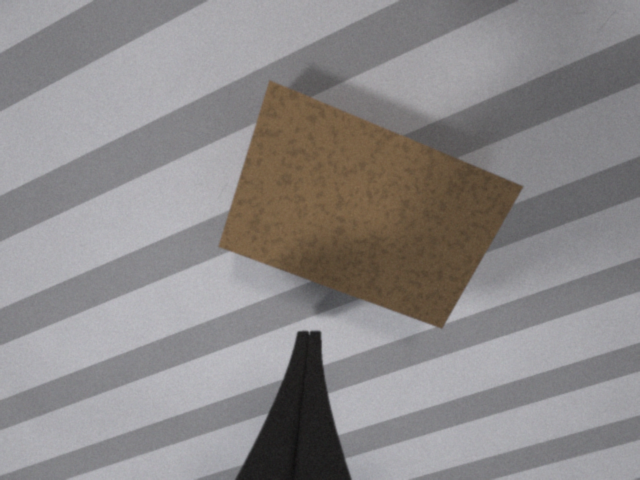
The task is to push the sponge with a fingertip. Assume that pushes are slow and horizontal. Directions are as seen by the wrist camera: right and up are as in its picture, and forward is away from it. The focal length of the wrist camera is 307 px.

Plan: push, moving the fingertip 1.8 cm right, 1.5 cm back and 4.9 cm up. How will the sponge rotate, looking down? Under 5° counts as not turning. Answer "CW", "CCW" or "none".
none

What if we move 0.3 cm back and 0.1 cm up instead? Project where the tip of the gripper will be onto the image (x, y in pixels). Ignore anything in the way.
(308, 335)

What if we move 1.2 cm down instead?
(309, 364)
